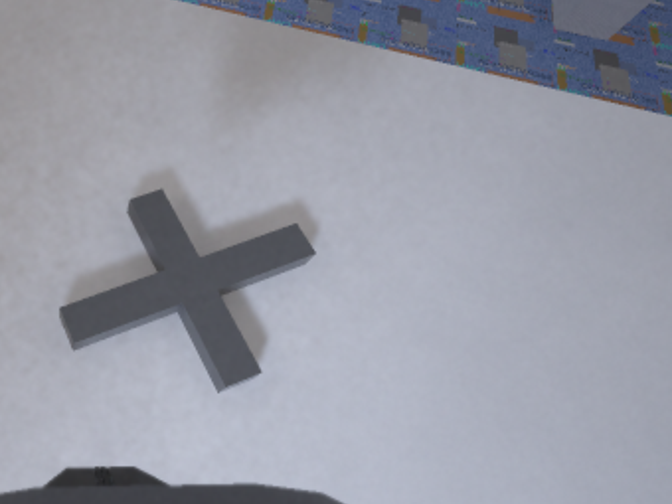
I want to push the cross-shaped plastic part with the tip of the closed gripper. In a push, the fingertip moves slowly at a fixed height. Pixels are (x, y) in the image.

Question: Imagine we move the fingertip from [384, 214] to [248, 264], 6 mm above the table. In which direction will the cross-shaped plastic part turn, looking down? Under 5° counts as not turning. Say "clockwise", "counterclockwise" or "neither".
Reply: neither

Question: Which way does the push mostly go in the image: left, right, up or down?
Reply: left
